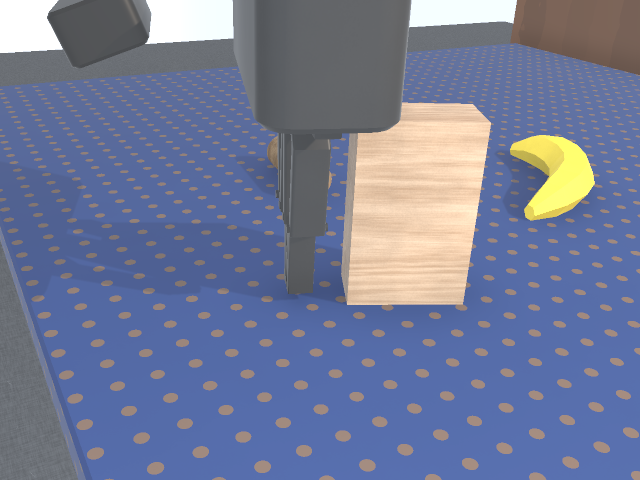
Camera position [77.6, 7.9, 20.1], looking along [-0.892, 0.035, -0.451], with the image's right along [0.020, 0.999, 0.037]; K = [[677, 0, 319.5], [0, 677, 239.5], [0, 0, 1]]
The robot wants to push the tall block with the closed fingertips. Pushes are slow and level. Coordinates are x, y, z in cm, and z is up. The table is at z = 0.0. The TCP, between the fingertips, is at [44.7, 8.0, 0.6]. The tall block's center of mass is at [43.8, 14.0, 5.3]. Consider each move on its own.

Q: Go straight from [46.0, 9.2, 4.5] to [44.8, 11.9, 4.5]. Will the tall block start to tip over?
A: No

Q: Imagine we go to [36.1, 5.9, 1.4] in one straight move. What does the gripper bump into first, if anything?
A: Nothing

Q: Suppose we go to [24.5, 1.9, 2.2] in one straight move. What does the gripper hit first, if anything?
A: Nothing

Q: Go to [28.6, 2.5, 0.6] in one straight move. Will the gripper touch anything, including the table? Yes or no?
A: No
